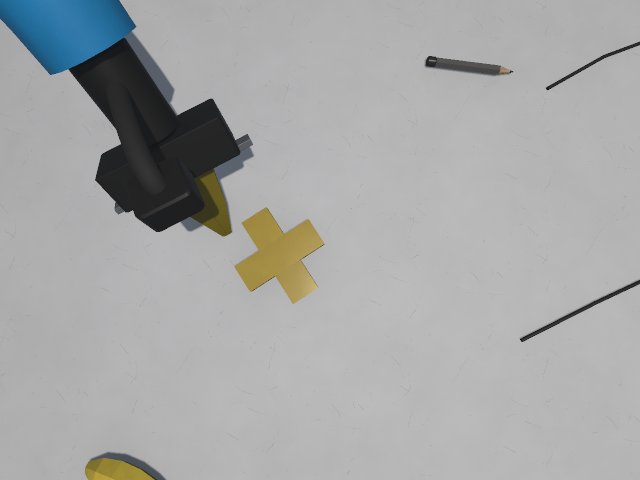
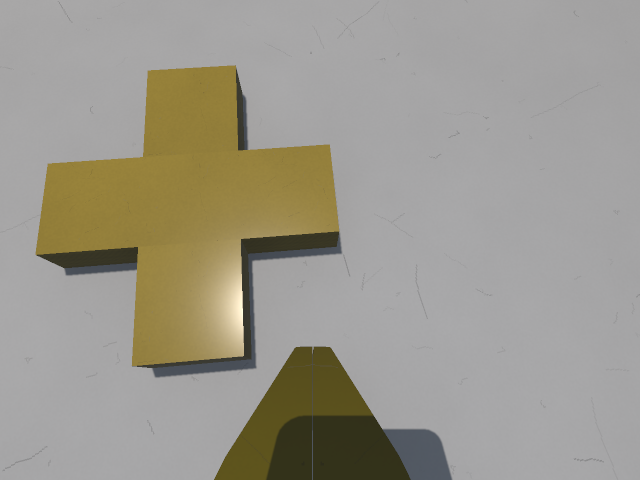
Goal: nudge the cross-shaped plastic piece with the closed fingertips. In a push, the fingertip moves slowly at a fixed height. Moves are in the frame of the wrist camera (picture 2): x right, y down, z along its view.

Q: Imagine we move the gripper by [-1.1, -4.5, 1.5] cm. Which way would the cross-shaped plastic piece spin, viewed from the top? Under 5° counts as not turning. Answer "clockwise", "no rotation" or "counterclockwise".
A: counterclockwise

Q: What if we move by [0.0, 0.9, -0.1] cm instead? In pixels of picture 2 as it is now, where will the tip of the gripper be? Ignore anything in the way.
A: [312, 385]
